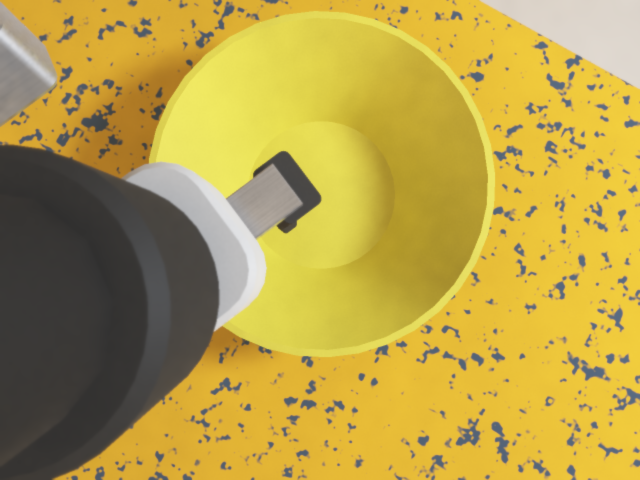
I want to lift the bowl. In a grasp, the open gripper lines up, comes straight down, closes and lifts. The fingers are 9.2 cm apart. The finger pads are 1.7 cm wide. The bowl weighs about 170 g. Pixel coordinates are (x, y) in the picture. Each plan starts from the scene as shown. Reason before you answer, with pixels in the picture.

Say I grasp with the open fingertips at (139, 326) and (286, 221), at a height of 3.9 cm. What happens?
Way in: clear.
The fingers overlap it by 1.3 cm from their tips.
Width at the pads: 1.4 cm
Once gripped, the pads press on it about 20° from head-on.
Weight: about 170 g
Center of mass: (321, 190), 7.8 cm horizontally from the middle of where it's gripped
That's more twist than the pads can resist.
Answer: It swings in the fingers, since they grip too far from its center of mass.

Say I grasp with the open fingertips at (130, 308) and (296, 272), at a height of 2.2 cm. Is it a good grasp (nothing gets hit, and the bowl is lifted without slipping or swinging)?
Way in: clear.
The fingers overlap it by 3.0 cm from their tips.
Width at the pads: 3.3 cm
Once gripped, the pads press on it about 30° from head-on.
Weight: about 170 g
Center of mass: (321, 190), 7.1 cm horizontally from the middle of where it's gripped
That's more twist than the pads can resist.
Answer: No
